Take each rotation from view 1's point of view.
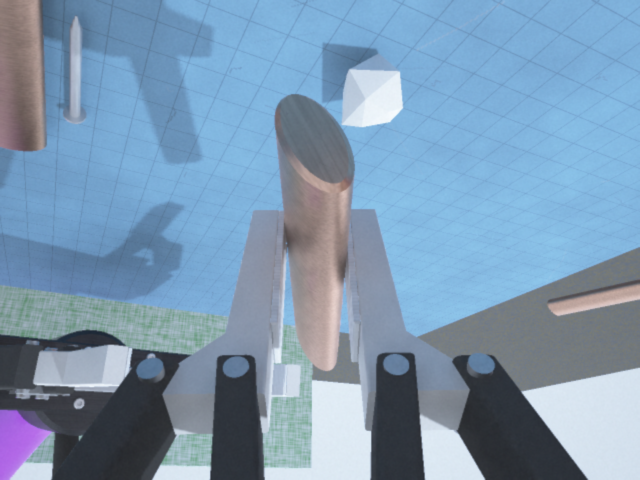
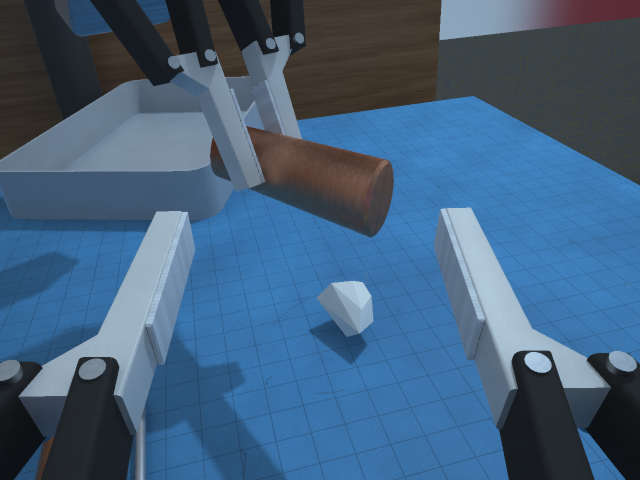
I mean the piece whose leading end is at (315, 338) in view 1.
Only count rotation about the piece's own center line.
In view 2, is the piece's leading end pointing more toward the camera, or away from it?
Toward
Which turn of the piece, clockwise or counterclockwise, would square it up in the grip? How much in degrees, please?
Clockwise, 21 degrees
